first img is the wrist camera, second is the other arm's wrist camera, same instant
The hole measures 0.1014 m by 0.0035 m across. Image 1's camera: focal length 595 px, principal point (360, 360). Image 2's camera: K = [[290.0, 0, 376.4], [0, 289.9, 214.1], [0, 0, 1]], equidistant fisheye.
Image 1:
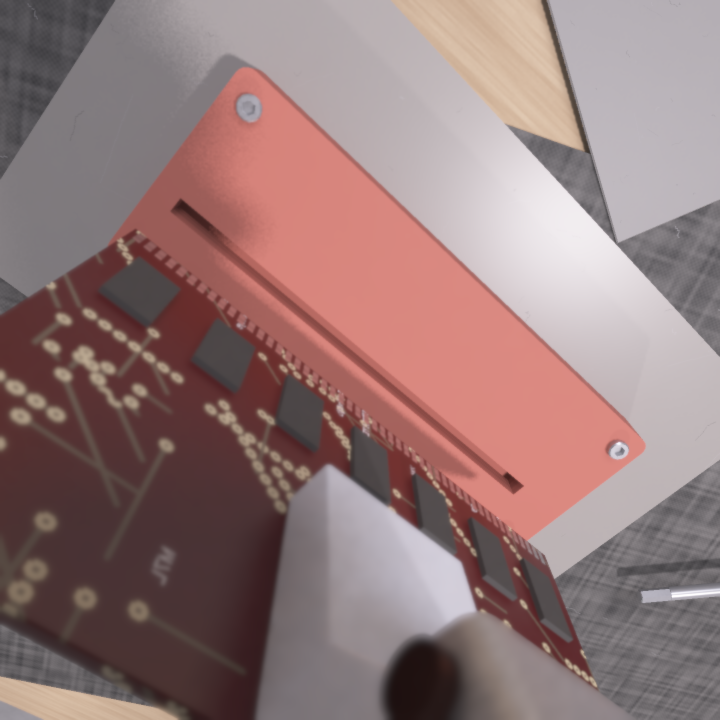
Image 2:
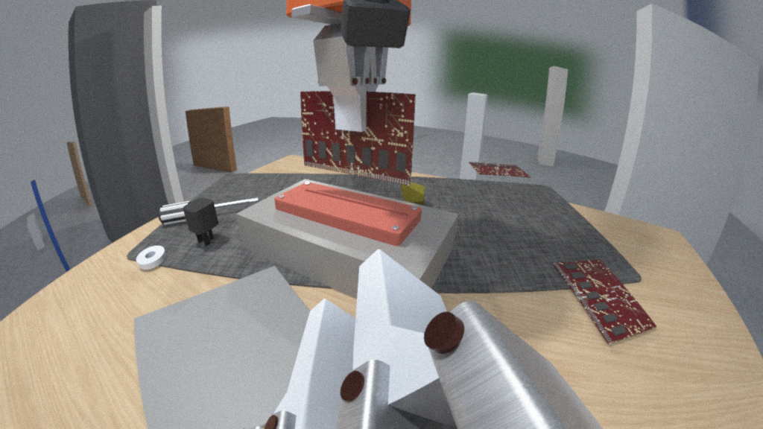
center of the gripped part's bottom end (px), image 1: (364, 415)
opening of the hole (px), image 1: (366, 363)
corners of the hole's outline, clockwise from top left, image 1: (184, 201), (522, 484), (511, 492), (173, 214)
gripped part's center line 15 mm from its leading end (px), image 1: (365, 462)
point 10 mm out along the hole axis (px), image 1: (366, 383)
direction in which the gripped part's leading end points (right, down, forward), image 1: [0.00, -0.42, 0.91]
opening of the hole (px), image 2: (351, 201)
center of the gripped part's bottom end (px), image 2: (352, 174)
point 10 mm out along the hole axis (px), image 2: (351, 190)
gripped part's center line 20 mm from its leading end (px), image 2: (351, 149)
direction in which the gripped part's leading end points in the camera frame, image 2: [-0.02, 0.89, 0.46]
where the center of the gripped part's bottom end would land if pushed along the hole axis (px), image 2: (352, 201)
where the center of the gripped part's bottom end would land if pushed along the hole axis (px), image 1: (363, 360)
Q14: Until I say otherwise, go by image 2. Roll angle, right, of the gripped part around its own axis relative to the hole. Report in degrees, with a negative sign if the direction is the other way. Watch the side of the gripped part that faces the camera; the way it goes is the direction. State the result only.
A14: 0
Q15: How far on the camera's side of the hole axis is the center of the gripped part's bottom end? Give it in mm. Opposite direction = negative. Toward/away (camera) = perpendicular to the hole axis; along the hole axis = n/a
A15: 0.5
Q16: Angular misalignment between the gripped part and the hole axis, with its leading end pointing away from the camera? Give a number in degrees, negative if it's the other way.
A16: 0
